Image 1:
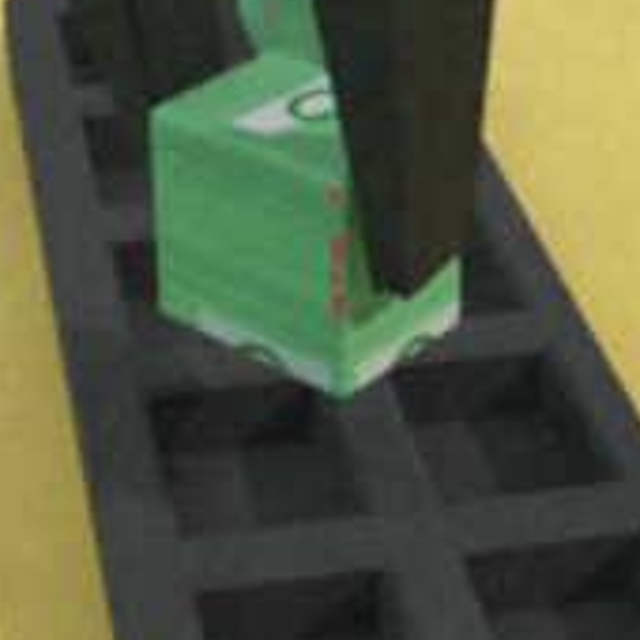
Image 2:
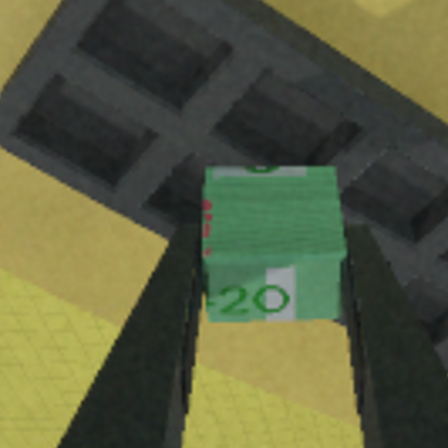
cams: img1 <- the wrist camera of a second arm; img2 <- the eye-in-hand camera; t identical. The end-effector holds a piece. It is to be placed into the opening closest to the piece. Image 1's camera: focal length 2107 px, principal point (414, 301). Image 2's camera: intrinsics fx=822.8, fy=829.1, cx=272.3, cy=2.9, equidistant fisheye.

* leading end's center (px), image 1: (309, 325)
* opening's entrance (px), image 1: (250, 447)
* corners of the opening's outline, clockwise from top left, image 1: (145, 389), (314, 369), (364, 509), (179, 534)
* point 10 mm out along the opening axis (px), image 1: (248, 366)
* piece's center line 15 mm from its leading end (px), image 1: (307, 191)
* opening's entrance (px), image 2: (288, 132)
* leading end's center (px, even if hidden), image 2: (270, 198)
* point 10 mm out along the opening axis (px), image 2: (289, 164)
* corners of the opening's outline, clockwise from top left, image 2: (266, 71), (363, 132), (307, 186), (211, 131)
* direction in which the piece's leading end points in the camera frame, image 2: [-0.03, -0.50, 0.87]
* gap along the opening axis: 14.2 mm
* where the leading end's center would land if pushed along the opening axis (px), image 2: (269, 150)
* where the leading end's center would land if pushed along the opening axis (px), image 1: (309, 440)
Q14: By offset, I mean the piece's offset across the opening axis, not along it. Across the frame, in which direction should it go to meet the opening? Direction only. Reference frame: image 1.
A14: left
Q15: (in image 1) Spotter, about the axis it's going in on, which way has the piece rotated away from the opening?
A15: Counterclockwise
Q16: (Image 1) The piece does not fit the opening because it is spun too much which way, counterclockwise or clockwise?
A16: counterclockwise
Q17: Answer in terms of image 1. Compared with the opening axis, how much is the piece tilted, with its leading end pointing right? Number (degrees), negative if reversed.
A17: 0
